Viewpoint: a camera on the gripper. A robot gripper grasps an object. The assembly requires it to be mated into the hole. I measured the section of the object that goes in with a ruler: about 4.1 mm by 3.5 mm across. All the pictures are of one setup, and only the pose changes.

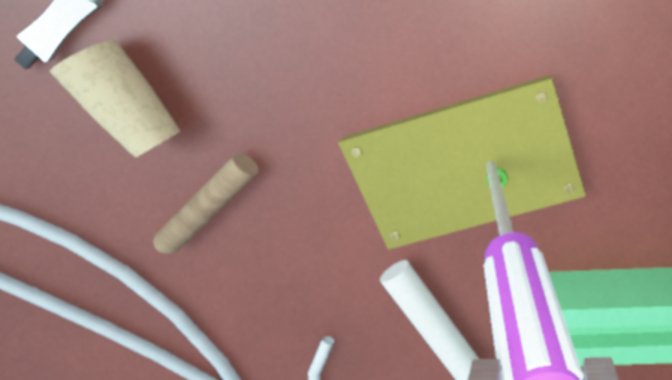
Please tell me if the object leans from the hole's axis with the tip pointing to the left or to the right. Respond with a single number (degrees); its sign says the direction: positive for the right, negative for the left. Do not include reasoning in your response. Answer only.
-8

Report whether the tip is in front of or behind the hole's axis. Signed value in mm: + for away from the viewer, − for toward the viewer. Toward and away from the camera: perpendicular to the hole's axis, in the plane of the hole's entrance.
-6.3
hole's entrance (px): [496, 179]
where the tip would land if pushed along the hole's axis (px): [491, 163]

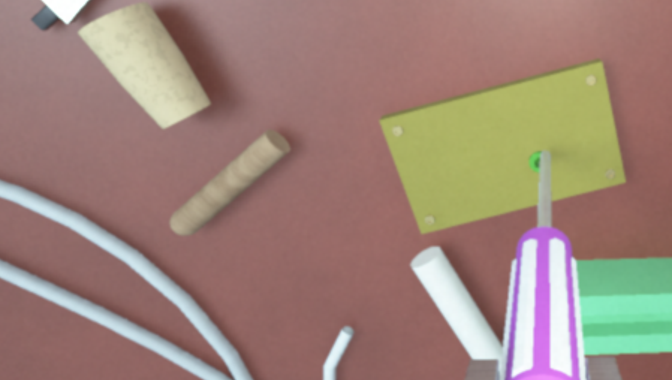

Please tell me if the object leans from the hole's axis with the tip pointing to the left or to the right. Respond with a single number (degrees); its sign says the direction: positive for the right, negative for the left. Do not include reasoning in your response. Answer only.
5

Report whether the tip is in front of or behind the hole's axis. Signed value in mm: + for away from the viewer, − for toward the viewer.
-3.4
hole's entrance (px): [539, 162]
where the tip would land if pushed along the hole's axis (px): [545, 153]
